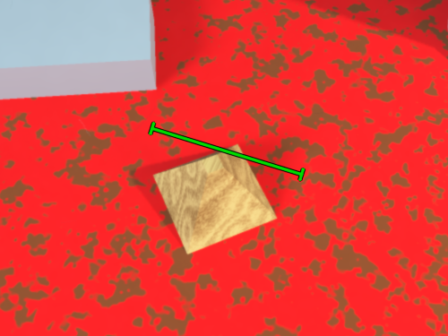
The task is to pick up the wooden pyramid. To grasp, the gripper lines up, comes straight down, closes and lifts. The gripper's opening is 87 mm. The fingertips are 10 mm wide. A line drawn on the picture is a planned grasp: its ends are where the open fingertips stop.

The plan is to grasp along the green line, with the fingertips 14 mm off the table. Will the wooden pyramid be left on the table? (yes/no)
yes
